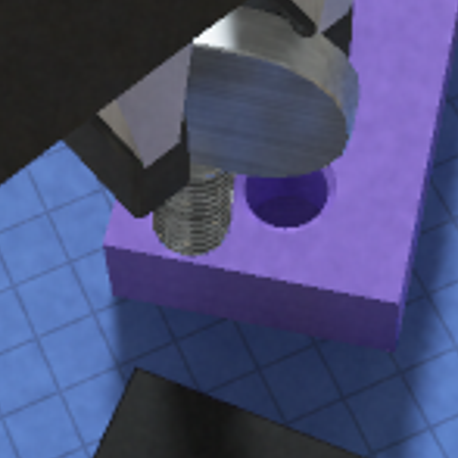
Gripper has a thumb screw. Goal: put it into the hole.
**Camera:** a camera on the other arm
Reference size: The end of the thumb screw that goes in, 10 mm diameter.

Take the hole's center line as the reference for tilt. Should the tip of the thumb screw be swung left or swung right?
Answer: It should be swung right.
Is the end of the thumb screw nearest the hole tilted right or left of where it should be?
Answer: left
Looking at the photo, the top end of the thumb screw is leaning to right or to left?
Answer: right
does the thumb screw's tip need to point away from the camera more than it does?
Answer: yes
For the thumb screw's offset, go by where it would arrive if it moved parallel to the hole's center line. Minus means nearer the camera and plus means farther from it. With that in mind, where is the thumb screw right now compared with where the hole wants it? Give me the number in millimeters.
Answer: -9 mm
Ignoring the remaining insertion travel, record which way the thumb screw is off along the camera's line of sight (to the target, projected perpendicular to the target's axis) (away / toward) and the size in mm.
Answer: Toward, 9 mm
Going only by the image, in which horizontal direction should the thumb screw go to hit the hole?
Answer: Rightward
